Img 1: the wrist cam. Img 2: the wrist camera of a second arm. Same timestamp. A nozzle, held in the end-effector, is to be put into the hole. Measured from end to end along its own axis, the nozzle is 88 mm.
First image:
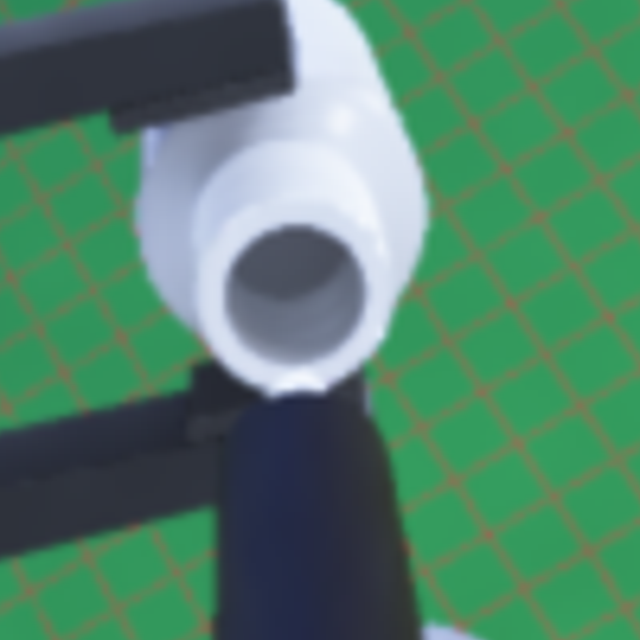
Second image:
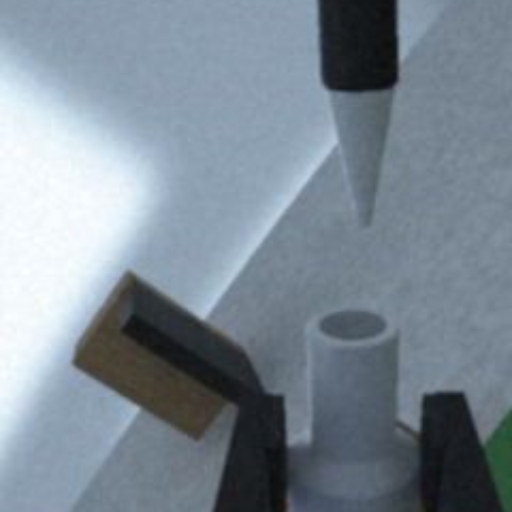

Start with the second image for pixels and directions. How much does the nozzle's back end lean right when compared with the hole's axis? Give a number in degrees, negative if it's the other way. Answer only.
-1

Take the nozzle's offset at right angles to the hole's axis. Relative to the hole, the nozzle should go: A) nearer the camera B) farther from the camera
B

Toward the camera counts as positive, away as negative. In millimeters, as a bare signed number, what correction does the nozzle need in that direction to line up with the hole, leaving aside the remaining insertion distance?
-1.2
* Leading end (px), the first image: (295, 383)
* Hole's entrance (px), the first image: (295, 296)
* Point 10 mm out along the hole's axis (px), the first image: (300, 326)
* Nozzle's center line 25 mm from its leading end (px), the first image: (303, 477)
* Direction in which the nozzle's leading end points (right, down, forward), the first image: [0.06, -0.42, 0.91]
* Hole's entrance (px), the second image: (352, 324)
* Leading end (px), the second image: (364, 225)
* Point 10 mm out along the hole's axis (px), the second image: (352, 272)
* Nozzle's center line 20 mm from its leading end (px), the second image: (360, 106)
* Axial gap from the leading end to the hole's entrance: 18.8 mm
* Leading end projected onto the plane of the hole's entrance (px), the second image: (364, 327)
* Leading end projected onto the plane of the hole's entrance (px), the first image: (286, 322)

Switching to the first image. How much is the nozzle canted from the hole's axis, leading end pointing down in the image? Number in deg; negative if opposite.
1

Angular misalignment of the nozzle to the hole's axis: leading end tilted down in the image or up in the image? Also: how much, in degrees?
1° down
